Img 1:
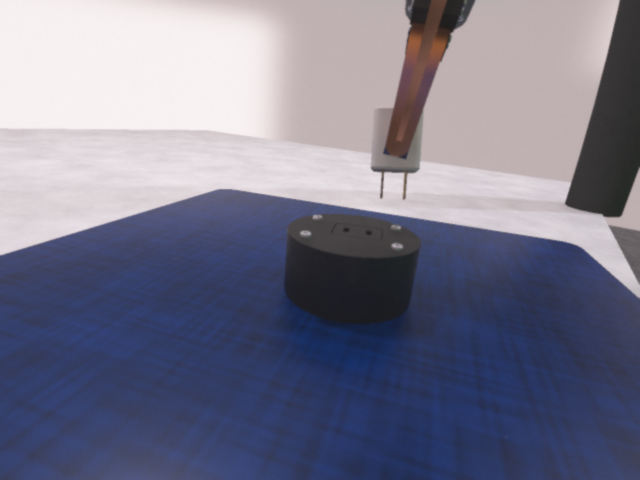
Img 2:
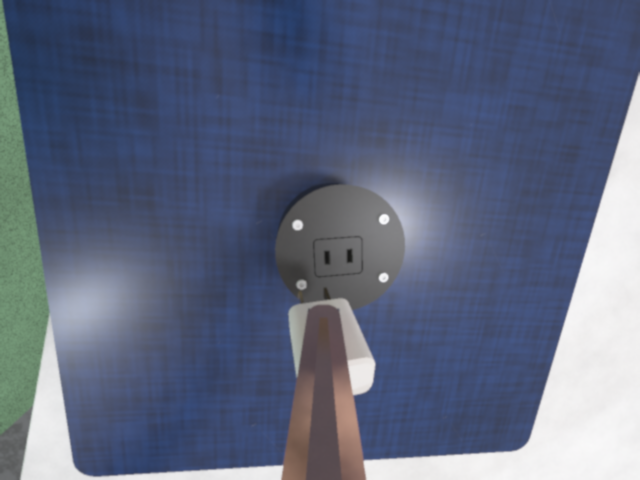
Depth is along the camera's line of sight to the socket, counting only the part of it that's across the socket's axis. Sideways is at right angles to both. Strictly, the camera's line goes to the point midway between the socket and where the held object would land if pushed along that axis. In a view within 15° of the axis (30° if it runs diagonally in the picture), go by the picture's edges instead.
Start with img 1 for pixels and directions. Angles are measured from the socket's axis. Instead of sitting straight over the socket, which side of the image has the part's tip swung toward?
Right
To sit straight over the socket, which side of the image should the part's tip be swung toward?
Left
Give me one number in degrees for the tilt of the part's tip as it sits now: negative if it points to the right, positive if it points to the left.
-4°
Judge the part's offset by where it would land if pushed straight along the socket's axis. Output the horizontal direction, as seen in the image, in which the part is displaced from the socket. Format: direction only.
right
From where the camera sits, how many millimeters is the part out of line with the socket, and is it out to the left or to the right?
17 mm, to the right
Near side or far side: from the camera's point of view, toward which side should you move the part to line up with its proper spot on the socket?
Near side
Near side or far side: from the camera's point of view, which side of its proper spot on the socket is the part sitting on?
Far side
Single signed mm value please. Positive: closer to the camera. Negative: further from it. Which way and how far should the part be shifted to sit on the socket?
12
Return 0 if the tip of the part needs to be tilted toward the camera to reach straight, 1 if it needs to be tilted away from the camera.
1
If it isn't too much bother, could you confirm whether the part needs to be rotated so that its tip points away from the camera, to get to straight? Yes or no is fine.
Yes
